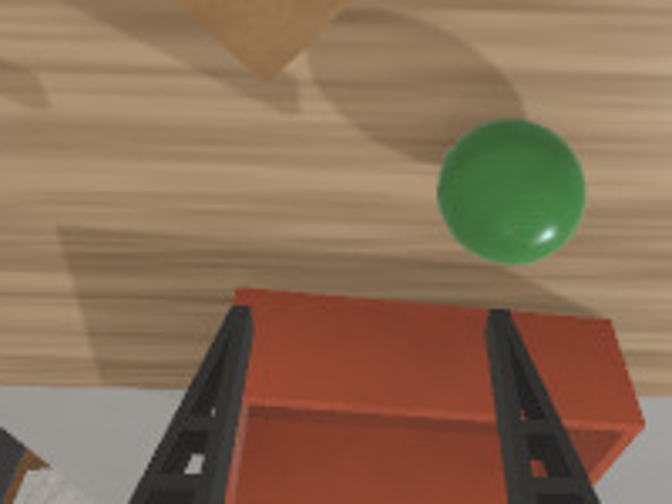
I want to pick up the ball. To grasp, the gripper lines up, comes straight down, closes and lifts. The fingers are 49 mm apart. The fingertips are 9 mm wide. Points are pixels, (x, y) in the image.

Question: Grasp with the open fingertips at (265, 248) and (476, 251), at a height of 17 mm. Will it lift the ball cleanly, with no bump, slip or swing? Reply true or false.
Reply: false
